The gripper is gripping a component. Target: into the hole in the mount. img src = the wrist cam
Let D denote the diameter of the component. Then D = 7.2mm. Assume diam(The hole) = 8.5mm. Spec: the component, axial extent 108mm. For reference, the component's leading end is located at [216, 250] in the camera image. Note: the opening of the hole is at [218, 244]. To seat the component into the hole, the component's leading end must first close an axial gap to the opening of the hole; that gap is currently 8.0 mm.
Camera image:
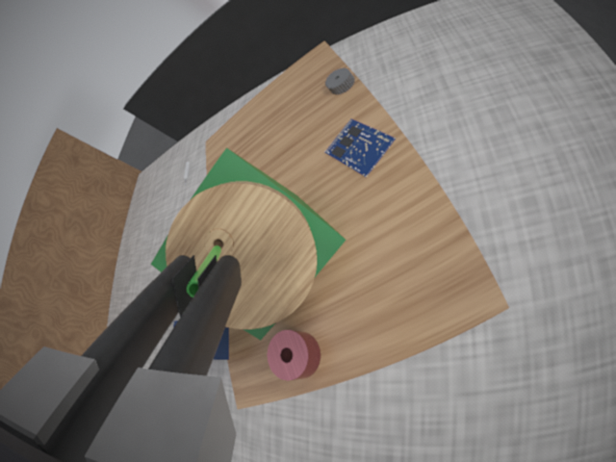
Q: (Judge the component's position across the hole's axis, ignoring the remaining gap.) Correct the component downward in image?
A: No
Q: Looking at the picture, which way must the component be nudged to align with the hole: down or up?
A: Up
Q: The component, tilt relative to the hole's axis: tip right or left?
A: left
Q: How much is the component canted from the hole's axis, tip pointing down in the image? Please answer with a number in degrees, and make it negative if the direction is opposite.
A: 8
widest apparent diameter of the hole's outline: 11 px
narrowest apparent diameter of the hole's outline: 10 px
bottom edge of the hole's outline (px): [218, 249]
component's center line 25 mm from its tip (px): [213, 255]
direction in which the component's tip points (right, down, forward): [-0.22, -0.08, 0.97]
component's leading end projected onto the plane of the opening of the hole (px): [218, 247]
